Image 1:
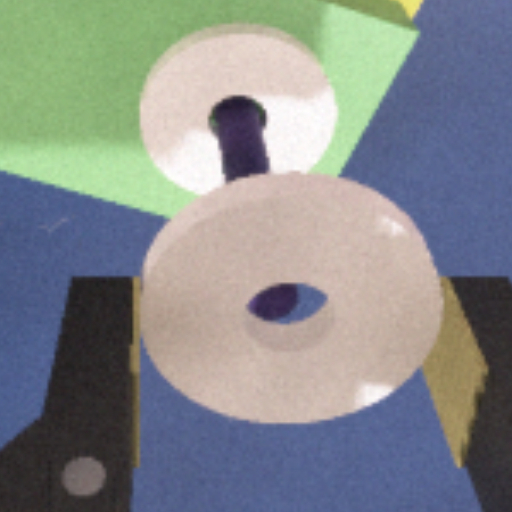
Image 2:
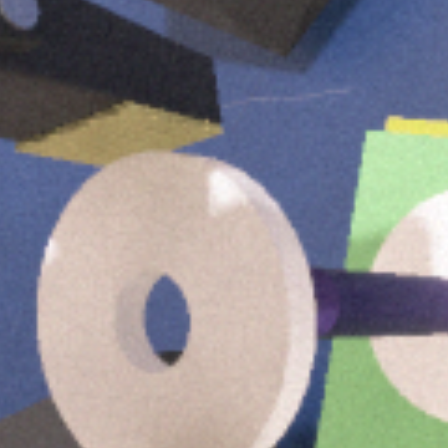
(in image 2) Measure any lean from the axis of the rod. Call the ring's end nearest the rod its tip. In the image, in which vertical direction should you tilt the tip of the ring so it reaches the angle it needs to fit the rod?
Down
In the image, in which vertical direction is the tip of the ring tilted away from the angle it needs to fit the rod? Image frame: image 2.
Up
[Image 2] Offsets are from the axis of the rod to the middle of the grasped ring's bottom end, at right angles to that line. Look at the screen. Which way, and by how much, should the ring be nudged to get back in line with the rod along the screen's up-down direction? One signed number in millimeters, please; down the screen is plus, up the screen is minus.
-2.3 mm
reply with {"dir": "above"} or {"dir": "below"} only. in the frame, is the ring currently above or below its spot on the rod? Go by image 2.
{"dir": "below"}
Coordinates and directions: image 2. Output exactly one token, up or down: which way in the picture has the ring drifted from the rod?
down
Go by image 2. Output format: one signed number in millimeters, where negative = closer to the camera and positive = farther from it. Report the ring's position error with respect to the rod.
12.4
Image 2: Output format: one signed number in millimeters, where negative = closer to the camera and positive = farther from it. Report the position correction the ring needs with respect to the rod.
-12.4
